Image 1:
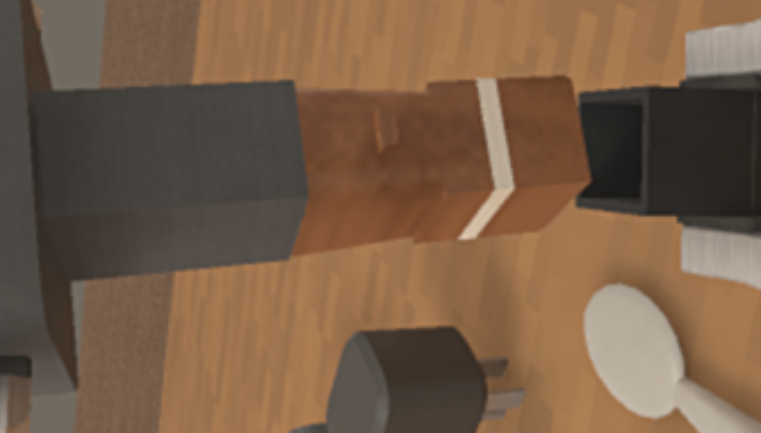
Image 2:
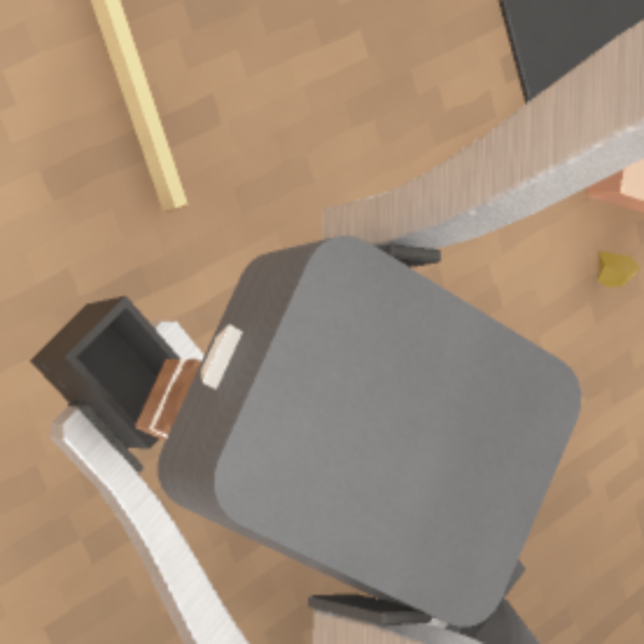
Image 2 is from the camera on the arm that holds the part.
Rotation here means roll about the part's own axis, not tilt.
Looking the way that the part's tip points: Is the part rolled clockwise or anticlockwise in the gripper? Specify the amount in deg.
24 degrees clockwise
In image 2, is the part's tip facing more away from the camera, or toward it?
away
